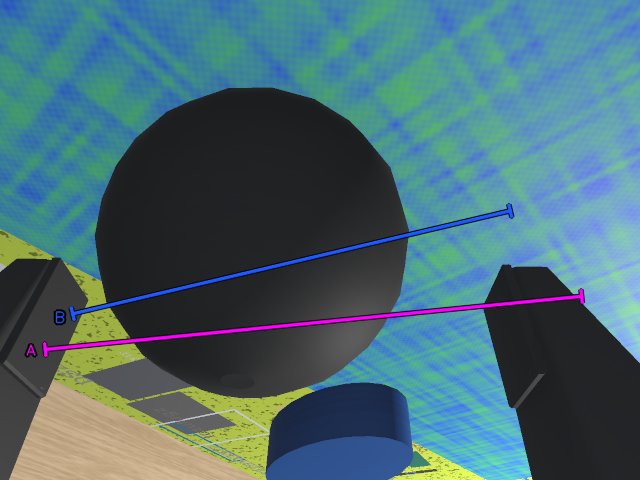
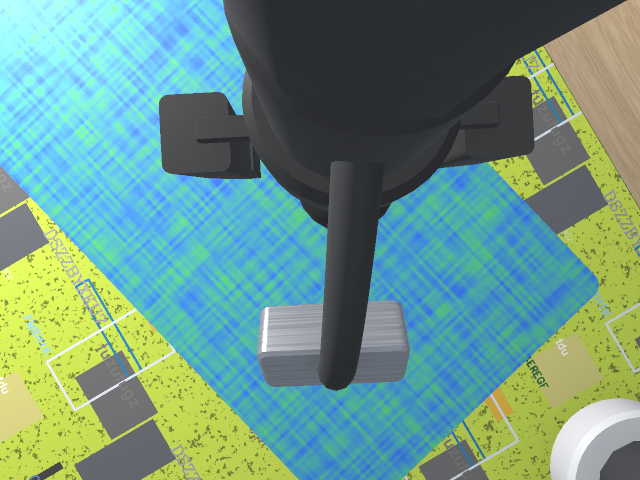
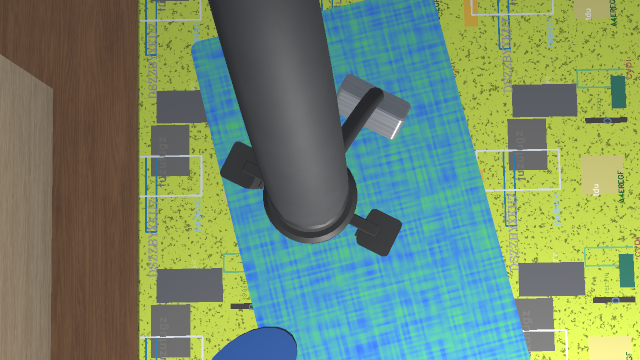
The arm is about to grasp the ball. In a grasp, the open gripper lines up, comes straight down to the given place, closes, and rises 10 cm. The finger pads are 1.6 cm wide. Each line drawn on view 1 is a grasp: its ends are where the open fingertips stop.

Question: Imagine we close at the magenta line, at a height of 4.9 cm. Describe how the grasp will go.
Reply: It slips out of the fingers as they lift.
